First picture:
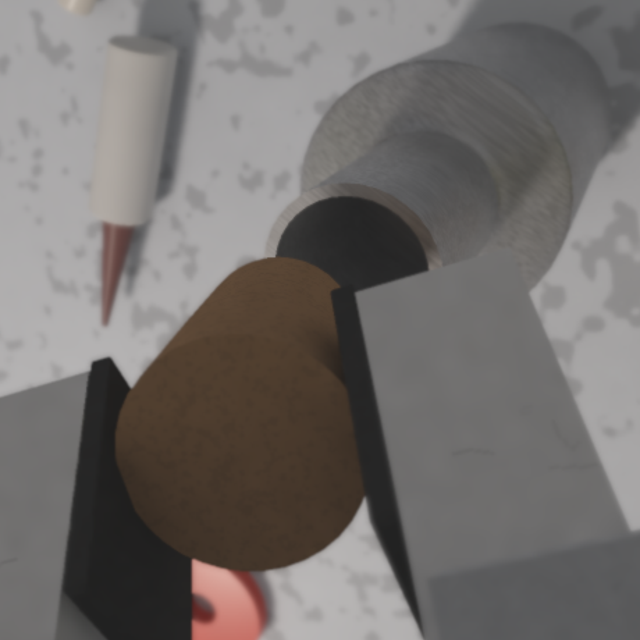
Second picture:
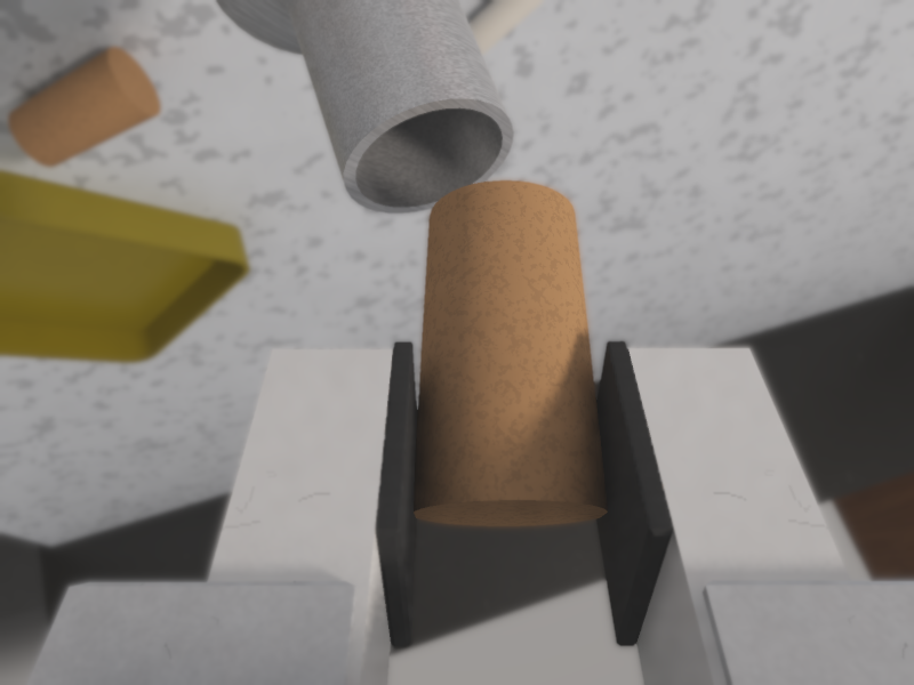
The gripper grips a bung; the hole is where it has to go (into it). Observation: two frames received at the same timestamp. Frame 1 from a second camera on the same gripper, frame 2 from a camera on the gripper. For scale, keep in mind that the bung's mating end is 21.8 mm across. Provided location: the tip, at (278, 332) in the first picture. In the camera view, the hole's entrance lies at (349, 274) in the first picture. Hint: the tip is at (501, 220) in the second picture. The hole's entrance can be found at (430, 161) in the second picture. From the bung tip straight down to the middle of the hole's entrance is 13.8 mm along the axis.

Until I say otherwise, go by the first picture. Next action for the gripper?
Swing the bung's rear end 17 degrees to the left and 7 degrees toward the bottom of the picture, pivoting on its tip. Move the bung 4.8 mm to the right and 4.4 mm toward the top of the picture. Then slide it straight in.
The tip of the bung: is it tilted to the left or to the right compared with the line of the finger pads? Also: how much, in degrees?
0 degrees
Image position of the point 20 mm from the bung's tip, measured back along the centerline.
(263, 382)
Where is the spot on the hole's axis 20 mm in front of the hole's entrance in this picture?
(297, 324)
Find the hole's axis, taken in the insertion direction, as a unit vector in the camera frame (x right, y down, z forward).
[0.45, -0.34, 0.82]
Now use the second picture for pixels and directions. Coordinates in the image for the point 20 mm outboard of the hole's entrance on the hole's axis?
(473, 278)
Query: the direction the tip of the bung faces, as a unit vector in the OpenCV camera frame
[0.00, -0.94, 0.35]
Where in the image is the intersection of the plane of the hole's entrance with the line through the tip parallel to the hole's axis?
(469, 141)
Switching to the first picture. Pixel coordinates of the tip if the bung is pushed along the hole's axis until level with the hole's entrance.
(314, 298)
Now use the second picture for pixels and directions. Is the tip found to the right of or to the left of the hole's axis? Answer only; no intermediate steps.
Right
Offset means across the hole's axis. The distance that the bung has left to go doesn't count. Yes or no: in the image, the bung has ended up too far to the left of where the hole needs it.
No
